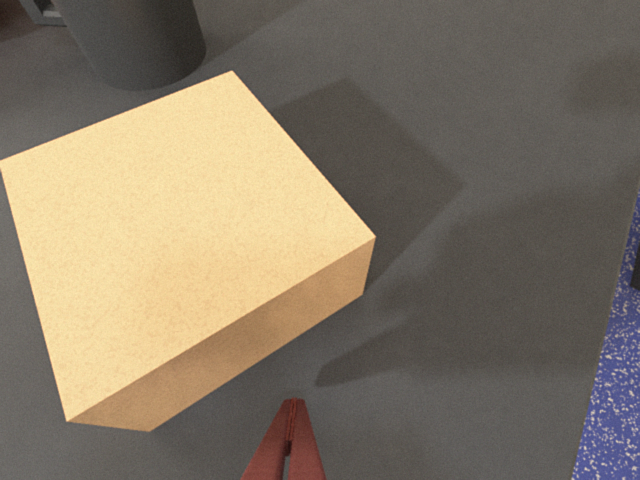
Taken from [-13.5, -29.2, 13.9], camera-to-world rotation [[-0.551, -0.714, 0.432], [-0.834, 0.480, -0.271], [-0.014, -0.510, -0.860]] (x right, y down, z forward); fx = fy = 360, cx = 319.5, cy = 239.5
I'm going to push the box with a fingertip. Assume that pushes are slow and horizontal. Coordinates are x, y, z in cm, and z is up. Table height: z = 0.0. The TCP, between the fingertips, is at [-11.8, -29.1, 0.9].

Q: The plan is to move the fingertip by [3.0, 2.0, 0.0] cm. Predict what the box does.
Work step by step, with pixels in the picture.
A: The push goes from [294, 404] to [201, 359].
In the picture, it goes mostly left.
The center of mass is at [194, 233]. Projected to the push's height, it's at [205, 251].
The push's line passes below the center of mass.
Pushing left, below the center of mass, turns it clockwise.
Answer: It slides, and turns clockwise by about 10° (seen from above).
